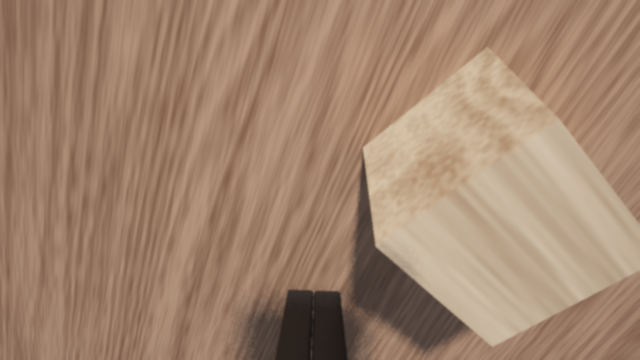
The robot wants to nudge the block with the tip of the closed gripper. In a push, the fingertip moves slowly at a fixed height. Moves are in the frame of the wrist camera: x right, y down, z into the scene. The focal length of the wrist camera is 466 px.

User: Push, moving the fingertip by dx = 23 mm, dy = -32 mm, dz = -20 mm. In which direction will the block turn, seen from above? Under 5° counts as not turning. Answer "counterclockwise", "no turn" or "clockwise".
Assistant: clockwise
